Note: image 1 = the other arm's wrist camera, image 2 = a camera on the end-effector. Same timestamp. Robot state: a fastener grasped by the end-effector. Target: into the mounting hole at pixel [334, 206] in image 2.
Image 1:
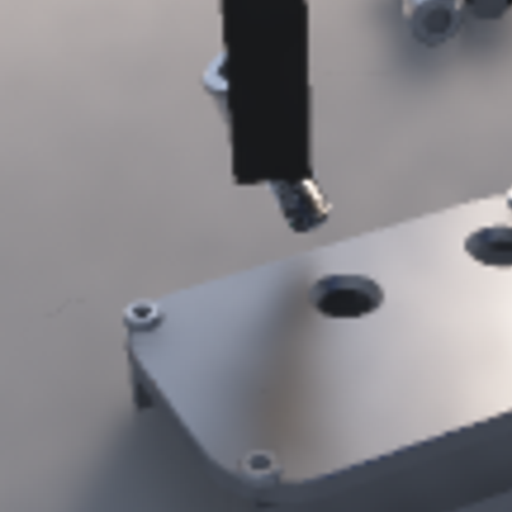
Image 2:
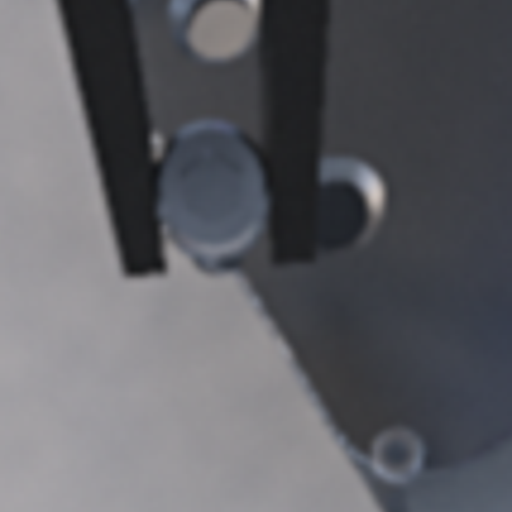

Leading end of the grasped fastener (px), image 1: (309, 217)
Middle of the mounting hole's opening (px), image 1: (345, 295)
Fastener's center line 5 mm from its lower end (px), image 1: (299, 196)
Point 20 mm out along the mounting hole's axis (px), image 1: (346, 194)
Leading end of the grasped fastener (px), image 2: (217, 243)
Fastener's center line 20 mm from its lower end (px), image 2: (214, 213)
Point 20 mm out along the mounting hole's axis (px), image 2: (317, 111)
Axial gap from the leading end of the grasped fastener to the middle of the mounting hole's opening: 6.0 mm
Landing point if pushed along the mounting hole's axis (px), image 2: (226, 266)
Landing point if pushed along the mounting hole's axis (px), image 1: (310, 246)
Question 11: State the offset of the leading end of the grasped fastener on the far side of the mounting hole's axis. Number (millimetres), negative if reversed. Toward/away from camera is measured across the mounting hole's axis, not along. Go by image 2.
-2.7
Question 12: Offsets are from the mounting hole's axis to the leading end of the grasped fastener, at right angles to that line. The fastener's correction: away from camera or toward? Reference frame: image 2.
Away from the camera.
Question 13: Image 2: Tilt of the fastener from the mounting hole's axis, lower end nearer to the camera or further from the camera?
Further
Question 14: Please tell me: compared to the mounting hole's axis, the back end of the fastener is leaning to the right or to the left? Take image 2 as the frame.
Right
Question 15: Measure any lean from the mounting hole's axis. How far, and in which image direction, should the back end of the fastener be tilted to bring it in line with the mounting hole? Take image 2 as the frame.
4.4° to the left
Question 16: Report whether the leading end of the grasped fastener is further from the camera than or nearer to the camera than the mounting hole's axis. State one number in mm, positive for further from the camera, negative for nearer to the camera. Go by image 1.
15.2
